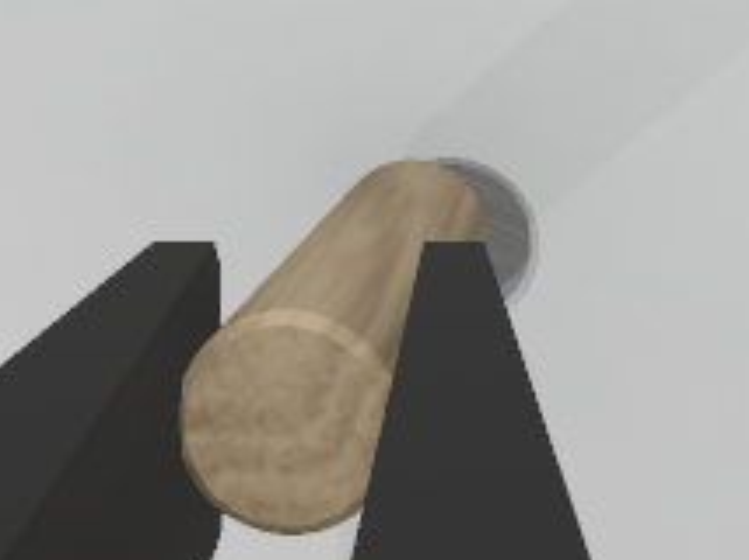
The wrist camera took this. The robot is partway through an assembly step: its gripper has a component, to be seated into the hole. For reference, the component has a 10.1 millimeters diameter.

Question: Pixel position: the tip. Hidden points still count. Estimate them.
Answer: [413, 232]
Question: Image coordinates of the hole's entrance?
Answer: [450, 245]
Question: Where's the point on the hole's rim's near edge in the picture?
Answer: [473, 170]
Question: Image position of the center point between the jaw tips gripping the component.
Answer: [324, 379]
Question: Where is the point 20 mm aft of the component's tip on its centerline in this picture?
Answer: [364, 306]
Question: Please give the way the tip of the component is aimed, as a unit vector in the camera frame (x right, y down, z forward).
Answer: [0.07, -0.04, 1.00]
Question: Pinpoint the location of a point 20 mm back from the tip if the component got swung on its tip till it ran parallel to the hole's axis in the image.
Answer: [380, 326]
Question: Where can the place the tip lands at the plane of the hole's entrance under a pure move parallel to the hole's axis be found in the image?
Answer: [416, 221]
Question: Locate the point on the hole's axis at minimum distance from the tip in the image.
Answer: [447, 257]
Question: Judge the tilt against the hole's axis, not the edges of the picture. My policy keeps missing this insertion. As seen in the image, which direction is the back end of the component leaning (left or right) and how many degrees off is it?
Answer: Left, 3 degrees
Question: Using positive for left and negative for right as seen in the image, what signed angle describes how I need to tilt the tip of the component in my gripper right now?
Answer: 3°
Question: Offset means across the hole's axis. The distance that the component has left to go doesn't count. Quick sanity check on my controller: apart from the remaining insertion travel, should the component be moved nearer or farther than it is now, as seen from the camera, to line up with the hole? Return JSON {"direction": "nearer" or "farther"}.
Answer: {"direction": "farther"}
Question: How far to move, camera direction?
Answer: 0.9 mm away from the camera.
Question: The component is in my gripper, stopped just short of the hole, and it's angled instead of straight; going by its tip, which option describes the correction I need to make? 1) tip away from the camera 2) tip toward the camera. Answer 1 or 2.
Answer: 2
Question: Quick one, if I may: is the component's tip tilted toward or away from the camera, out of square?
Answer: Away
